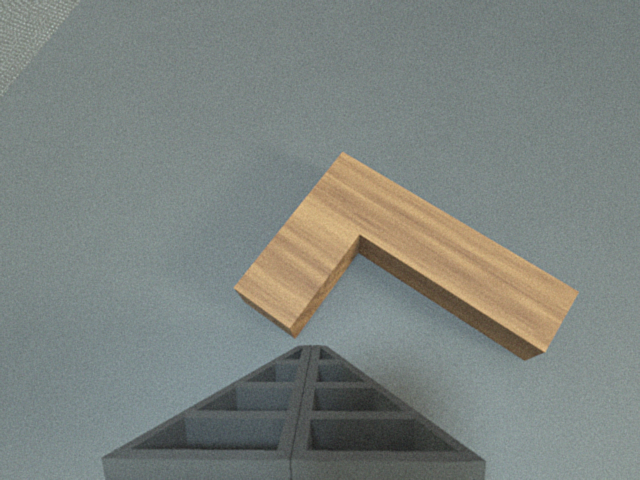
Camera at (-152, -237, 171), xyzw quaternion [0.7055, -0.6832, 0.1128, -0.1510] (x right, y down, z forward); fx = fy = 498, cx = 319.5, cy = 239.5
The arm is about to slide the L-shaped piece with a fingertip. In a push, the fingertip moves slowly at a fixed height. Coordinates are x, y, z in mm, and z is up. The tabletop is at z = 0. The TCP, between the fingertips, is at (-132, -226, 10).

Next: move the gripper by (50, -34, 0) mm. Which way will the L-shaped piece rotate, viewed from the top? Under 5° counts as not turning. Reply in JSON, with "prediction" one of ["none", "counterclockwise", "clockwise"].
{"prediction": "none"}
